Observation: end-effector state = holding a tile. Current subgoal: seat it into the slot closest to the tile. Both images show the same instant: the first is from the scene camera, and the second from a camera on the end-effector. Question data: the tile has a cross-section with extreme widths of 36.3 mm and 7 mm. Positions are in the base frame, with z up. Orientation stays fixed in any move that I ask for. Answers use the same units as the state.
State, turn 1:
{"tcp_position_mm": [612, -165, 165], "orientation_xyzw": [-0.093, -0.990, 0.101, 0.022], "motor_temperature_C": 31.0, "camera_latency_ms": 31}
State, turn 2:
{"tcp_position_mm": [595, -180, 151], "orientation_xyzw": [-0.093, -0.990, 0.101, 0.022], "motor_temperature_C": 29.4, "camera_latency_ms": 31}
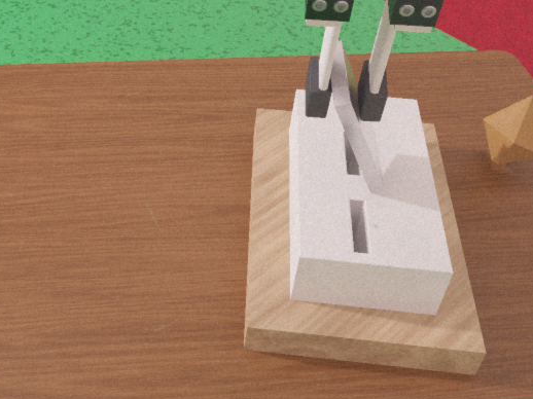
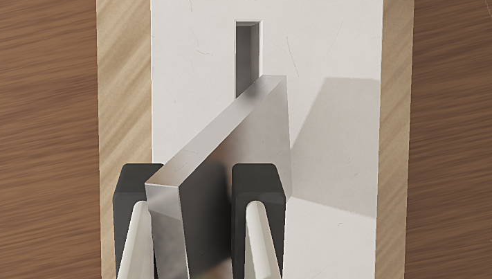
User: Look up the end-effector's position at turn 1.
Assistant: [612, -165, 165]

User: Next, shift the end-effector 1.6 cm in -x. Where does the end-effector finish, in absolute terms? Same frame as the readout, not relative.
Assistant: [579, -180, 151]
